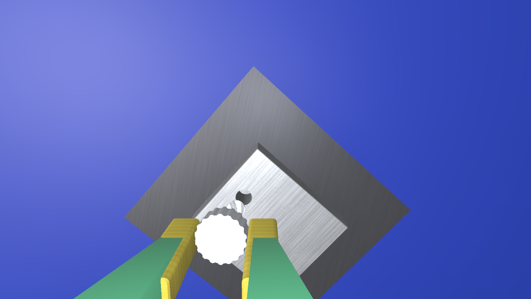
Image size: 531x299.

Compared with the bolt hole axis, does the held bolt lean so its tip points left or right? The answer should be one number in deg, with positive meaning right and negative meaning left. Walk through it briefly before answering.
Tip at (236, 207)
30 mm back along its center line: (222, 235)
If it were straight, that would be at (229, 238)
The difference has a component of 7.1 px left
At about 2.72 px/mm, that's 7.1 / 2.72 = 2.6 mm
Its tail end leans asin(2.6 / 30) = 5° that way, so its tip points right
=> 5
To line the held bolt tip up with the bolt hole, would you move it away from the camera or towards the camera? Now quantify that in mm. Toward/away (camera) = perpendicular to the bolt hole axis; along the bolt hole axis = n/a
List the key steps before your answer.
Tip at (236, 207), bolt hole at (243, 197)
Gap along the axis ≈ 27.2 mm
Pushed straight in, it lands at (241, 189)
Its miss has a component of 7.3 px towards the camera
Scale that way ≈ 1.73 px/mm
Offset = 7.3 / 1.73 = 4.2 mm
=> 4.2 mm away
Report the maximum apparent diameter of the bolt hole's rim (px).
16
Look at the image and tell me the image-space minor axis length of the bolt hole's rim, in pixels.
15
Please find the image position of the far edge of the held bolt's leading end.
(234, 215)
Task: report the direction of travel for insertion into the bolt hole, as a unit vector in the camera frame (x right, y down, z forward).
[0.00, -0.19, 0.98]
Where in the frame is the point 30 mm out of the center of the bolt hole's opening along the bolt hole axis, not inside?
(239, 219)
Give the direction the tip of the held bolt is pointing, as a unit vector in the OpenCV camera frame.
[0.08, -0.15, 0.99]
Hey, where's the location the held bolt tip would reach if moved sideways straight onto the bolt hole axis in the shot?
(239, 217)
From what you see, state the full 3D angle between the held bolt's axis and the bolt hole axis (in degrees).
5
